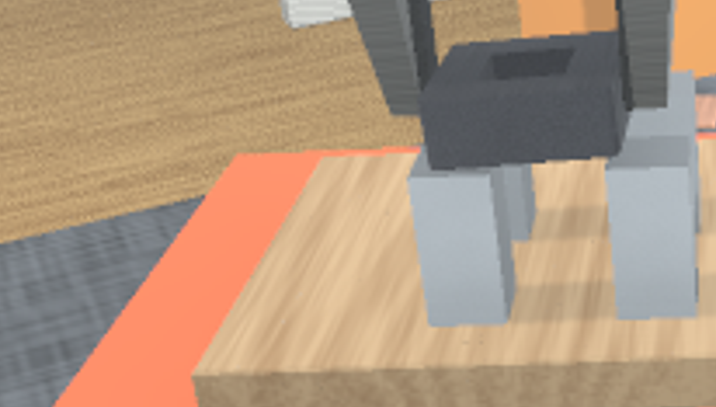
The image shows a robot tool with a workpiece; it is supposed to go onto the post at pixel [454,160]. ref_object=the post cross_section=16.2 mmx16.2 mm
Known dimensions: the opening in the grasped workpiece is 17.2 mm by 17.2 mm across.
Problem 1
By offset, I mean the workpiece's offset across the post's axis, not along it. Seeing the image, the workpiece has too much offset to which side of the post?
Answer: The right

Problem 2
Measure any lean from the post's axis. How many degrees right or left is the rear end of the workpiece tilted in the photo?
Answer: 2° left.

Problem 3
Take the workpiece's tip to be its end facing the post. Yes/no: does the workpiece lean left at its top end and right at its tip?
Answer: yes

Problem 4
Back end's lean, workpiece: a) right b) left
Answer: b

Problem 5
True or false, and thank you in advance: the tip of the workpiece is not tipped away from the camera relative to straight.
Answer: True

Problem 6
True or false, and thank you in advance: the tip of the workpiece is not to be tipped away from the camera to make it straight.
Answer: False
